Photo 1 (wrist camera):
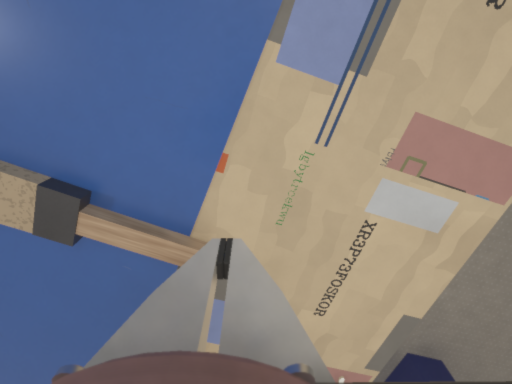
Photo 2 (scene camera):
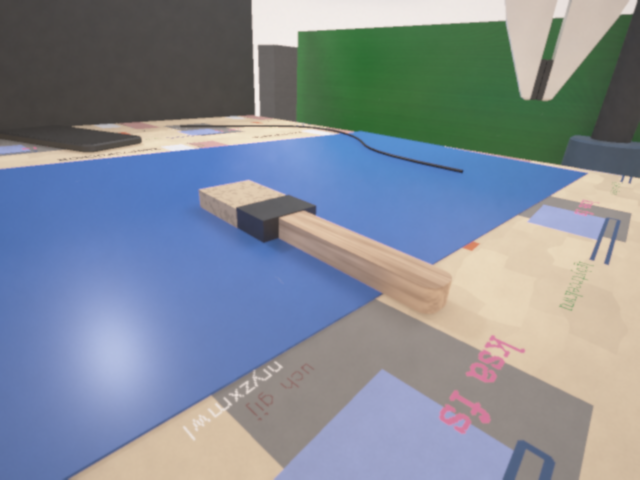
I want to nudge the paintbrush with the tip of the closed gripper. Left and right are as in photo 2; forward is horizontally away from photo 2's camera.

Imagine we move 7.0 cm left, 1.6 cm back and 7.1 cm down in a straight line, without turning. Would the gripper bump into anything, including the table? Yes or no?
Yes
